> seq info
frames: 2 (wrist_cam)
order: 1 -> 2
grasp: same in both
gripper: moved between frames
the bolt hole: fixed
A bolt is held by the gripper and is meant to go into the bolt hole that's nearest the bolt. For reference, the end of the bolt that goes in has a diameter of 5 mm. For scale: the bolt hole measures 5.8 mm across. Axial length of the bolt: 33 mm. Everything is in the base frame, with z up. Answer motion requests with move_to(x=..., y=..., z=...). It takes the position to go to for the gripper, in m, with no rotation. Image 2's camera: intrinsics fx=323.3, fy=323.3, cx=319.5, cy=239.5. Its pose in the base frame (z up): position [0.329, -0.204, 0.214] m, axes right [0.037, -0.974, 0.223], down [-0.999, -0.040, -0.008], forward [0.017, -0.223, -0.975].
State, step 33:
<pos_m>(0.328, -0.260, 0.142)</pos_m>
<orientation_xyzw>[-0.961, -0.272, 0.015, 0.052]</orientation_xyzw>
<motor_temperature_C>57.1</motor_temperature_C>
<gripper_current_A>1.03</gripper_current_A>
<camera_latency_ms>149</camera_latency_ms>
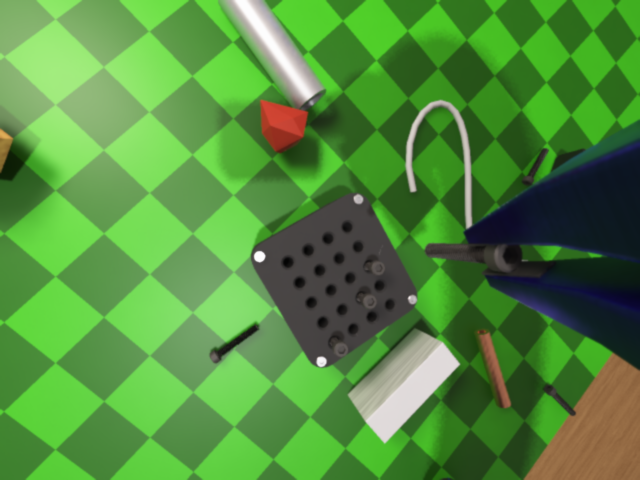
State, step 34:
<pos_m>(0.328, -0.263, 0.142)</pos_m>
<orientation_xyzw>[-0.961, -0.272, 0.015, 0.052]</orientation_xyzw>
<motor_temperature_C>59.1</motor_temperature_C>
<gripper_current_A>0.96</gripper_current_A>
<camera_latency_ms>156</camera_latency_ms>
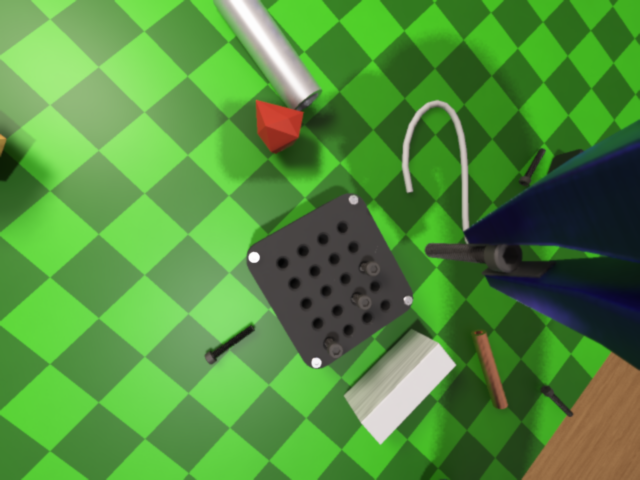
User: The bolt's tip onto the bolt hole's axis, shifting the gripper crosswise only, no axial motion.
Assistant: move_to(x=0.328, y=-0.262, z=0.142)
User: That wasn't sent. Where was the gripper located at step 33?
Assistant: (0.328, -0.260, 0.142)
